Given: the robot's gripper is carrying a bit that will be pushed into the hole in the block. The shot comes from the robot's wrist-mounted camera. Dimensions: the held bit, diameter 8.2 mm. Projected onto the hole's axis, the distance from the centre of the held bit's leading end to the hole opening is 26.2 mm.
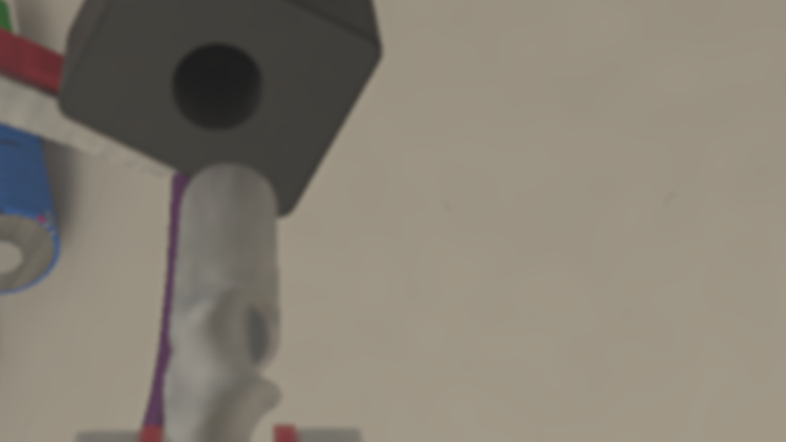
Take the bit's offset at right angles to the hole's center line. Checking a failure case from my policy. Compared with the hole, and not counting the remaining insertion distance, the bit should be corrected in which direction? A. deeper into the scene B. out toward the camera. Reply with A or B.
B
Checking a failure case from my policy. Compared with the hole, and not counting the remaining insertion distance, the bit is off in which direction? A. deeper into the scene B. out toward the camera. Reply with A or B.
A
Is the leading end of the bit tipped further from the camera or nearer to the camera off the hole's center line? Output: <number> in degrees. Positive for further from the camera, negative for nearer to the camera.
+6.2
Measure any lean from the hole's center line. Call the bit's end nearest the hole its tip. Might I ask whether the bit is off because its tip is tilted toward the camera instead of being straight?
No
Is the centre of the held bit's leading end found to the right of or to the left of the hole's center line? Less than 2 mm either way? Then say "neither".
neither
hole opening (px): (217, 87)
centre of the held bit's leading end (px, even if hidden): (229, 206)
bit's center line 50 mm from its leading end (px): (222, 427)
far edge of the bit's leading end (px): (229, 243)
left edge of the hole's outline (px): (171, 88)
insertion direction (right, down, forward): [-0.01, -0.48, 0.88]
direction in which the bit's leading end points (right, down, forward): [0.01, -0.38, 0.92]
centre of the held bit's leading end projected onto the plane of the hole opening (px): (226, 97)
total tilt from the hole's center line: 6.3°
